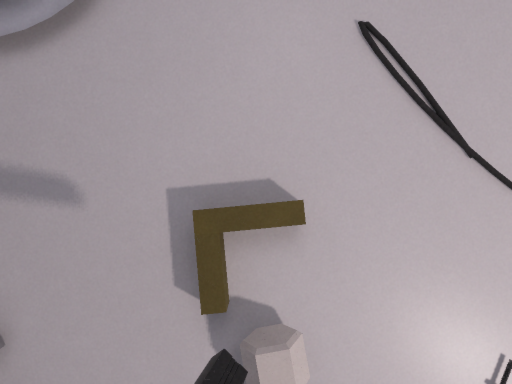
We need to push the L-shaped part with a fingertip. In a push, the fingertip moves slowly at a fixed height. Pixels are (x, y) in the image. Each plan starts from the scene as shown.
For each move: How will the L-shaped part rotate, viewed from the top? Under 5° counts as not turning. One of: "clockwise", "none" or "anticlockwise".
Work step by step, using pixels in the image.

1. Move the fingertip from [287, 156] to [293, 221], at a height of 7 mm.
Center of mass: [234, 238]
Looking along the push, its line passes 49 mm left of the center of mass.
Pushing on the left turns it clockwise.
Answer: clockwise

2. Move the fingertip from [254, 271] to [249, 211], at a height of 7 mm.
Center of mass: [234, 238]
Looking along the push, its line passes 14 mm right of the center of mass.
Pushing on the right turns it counterclockwise.
Answer: anticlockwise

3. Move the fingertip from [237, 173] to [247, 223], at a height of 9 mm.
Center of mass: [234, 238]
Looking along the push, its line passes 12 mm left of the center of mass.
Pushing on the left turns it clockwise.
Answer: clockwise

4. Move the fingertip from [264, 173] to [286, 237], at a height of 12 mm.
Center of mass: [234, 238]
Looking along the push, its line passes 39 mm left of the center of mass.
Pushing on the left turns it clockwise.
Answer: clockwise

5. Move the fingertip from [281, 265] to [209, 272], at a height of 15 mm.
Center of mass: [234, 238]
Looking along the push, its line passes 25 mm left of the center of mass.
Pushing on the left turns it clockwise.
Answer: clockwise

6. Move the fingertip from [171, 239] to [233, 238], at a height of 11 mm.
Center of mass: [234, 238]
The line of the push goes through the center of mass.
That leaves almost no lever to turn it.
Answer: none

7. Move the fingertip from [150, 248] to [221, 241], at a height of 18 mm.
Center of mass: [234, 238]
Looking along the push, its line passes 1 mm right of the center of mass.
That leaves almost no lever to turn it.
Answer: none

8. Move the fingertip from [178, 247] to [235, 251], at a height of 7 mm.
Center of mass: [234, 238]
Looking along the push, its line passes 11 mm right of the center of mass.
Pushing on the right turns it counterclockwise.
Answer: anticlockwise
